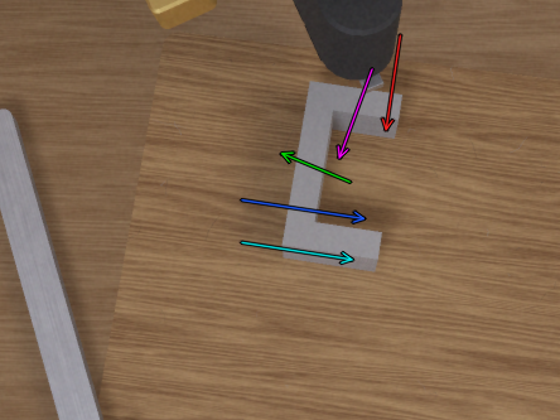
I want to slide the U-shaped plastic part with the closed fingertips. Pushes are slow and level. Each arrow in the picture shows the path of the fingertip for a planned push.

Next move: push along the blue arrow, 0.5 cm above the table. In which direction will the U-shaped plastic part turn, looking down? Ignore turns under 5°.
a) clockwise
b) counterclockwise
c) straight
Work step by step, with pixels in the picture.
The push goes from (241, 200) to (363, 218).
In the picture, it goes mostly right.
The center of mass is at (330, 174). Projected to the push's height, it's at (329, 180).
The push's line passes below the center of mass.
Pushing right, below the center of mass, turns it counterclockwise.
Answer: b
